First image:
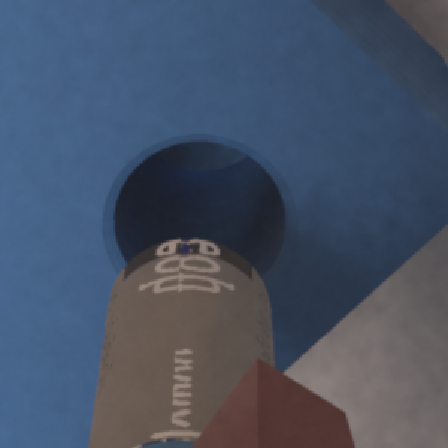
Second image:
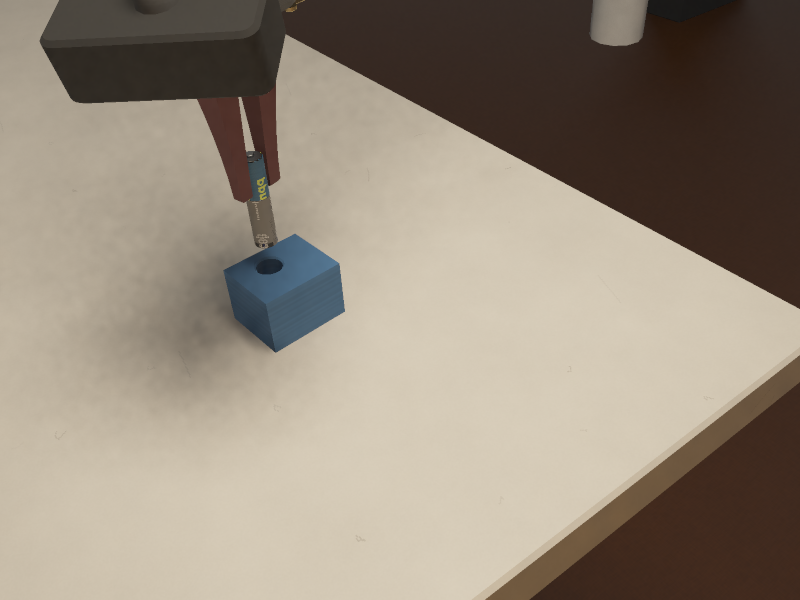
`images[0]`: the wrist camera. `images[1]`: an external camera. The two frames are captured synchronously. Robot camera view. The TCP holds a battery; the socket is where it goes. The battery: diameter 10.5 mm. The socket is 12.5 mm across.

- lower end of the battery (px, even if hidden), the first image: (189, 311)
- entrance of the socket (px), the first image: (199, 226)
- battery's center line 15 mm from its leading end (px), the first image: (185, 429)
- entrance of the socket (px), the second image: (269, 265)
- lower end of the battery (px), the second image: (266, 242)
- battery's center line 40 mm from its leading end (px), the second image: (251, 164)
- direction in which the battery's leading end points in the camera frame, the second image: [0.04, 0.77, 0.63]
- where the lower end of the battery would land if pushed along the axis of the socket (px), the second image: (270, 264)
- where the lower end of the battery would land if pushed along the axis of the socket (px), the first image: (192, 233)

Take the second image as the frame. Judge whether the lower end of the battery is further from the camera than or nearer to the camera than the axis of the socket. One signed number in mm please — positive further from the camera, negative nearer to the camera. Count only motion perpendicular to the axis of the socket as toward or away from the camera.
0

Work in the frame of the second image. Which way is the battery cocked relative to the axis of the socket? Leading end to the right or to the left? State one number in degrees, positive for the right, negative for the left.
0.0

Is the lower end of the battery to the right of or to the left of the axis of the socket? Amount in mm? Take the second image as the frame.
right, 1 mm

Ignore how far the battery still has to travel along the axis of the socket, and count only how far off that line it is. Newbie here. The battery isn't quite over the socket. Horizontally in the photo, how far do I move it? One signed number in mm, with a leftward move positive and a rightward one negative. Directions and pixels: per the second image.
+1 mm
